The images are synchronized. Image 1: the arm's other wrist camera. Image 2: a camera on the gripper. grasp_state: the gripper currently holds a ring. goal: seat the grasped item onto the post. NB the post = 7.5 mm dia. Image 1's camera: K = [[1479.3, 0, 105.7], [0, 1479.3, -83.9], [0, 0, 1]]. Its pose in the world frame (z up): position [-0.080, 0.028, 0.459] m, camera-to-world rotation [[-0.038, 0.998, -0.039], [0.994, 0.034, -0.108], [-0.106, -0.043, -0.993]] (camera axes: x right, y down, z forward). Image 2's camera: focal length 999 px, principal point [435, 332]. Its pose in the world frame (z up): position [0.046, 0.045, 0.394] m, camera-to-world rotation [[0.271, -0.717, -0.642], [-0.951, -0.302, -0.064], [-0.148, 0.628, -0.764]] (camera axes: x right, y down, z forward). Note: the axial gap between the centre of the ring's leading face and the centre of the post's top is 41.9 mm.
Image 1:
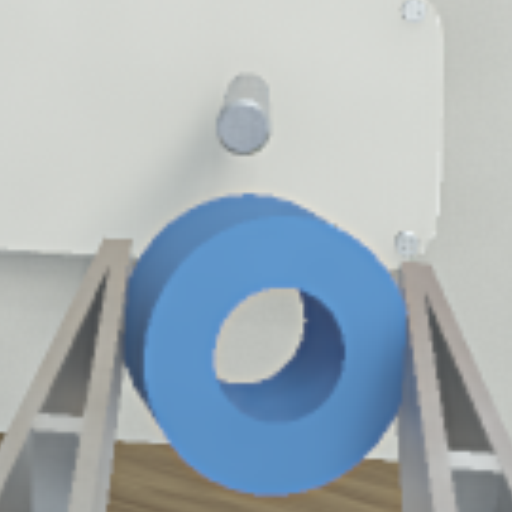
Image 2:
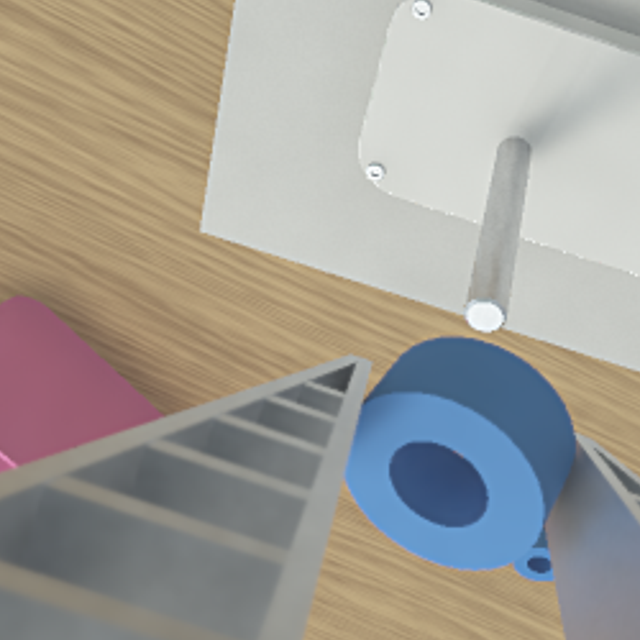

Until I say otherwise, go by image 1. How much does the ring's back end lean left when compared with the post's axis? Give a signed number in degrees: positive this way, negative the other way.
-16
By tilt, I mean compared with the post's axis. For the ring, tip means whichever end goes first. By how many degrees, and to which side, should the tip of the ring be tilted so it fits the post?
16° to the right
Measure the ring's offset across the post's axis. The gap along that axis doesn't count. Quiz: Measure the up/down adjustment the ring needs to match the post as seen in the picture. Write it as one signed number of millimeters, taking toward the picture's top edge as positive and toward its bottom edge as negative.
+16.0 mm
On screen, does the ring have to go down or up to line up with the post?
Up
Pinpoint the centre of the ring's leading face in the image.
[244, 321]
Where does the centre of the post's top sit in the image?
[243, 127]
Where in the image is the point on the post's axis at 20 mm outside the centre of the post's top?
[241, 144]
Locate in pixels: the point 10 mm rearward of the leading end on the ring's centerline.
[271, 347]
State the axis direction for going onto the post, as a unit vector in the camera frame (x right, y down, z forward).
[0.11, 0.04, 0.99]
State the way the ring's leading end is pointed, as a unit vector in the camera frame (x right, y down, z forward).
[-0.17, 0.01, 0.98]
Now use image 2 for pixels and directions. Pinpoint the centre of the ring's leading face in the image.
[477, 423]
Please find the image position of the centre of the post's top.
[484, 317]
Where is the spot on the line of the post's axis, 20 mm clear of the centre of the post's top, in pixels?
[470, 395]
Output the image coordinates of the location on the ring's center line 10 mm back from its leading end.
[447, 470]
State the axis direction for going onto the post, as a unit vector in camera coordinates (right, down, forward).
[0.15, -0.63, 0.76]
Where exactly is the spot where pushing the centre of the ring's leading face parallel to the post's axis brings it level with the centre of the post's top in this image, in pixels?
[507, 242]
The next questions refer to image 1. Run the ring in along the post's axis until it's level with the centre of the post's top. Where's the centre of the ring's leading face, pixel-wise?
[248, 249]
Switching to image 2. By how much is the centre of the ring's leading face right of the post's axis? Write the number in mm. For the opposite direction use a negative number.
1.6
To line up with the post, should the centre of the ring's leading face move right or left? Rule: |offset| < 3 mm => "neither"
neither
